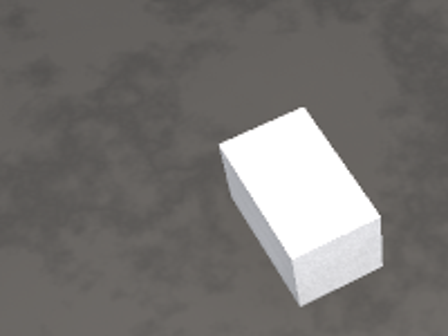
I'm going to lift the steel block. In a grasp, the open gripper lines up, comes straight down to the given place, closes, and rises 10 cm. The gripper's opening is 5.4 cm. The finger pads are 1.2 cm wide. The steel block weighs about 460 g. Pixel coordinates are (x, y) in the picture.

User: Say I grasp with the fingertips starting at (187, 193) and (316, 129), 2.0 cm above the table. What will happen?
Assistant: It's held firmly, and lifts cleanly.
